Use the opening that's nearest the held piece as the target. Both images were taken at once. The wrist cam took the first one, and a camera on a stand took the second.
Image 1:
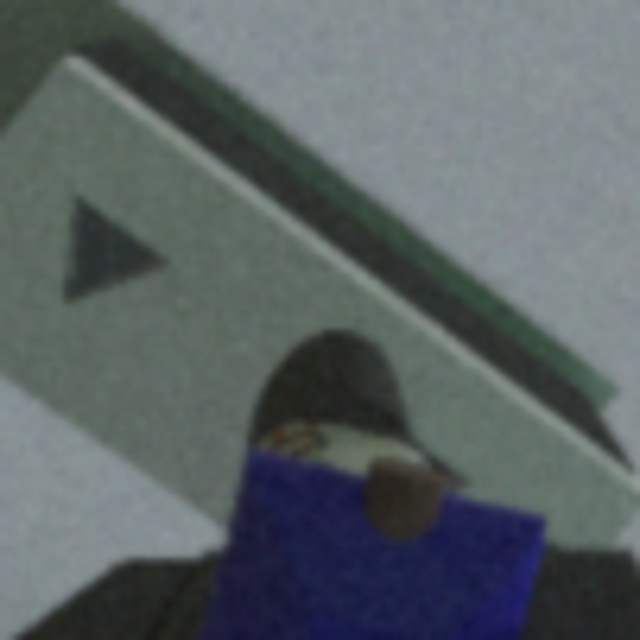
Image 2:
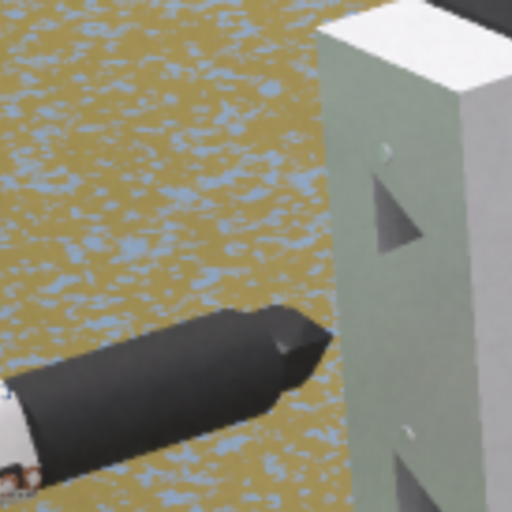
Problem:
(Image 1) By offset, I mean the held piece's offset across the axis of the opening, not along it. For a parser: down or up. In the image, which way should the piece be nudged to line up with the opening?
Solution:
down

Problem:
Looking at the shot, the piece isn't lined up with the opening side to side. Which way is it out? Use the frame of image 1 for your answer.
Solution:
Left

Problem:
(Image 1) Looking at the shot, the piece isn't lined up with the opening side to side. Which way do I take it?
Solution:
Right

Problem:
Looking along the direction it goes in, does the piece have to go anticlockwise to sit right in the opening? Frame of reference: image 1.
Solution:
No

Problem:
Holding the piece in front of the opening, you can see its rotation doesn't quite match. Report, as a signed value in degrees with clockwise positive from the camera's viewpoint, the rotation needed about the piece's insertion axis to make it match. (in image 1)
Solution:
+24 degrees

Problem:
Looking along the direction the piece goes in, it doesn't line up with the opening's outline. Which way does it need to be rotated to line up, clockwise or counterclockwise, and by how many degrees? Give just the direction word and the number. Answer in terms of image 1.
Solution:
clockwise 24
